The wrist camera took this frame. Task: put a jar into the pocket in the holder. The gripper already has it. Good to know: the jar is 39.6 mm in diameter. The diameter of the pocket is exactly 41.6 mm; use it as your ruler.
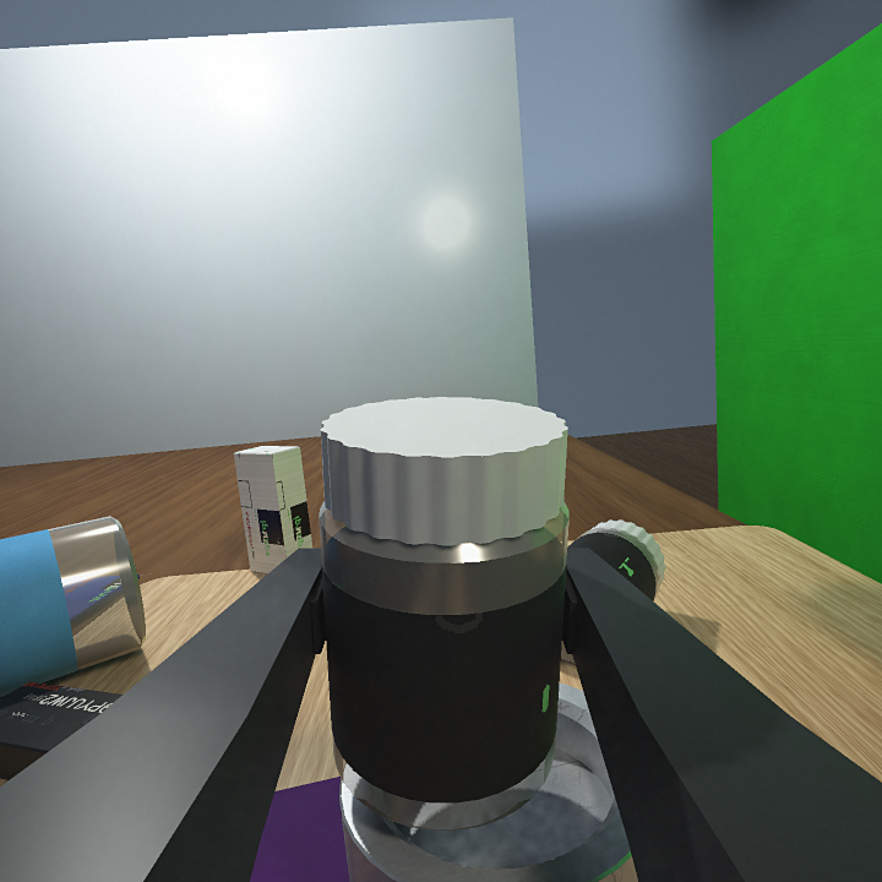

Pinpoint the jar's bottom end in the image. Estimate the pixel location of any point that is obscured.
(444, 741)

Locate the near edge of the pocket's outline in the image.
(510, 856)

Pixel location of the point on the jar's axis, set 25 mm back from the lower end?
(444, 620)

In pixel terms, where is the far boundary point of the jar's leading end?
(442, 677)

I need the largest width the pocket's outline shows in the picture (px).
233

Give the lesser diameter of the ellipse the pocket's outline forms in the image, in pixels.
163

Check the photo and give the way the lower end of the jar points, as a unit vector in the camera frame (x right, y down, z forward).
[0.00, 0.96, 0.27]

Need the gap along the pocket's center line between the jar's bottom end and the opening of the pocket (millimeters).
3.8

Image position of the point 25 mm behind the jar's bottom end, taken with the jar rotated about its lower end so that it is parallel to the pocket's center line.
(431, 611)

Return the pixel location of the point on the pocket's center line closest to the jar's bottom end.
(494, 740)

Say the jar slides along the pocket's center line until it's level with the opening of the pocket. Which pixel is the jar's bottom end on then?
(445, 760)

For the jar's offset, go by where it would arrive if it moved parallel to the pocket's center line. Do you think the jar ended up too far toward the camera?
No

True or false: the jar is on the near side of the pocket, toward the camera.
False

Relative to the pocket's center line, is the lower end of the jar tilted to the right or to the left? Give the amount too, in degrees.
5° left

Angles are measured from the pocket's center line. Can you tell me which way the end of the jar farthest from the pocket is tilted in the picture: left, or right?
Right

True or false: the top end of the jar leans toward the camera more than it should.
True

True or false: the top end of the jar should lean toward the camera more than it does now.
False

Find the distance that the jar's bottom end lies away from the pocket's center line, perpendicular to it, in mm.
9.1
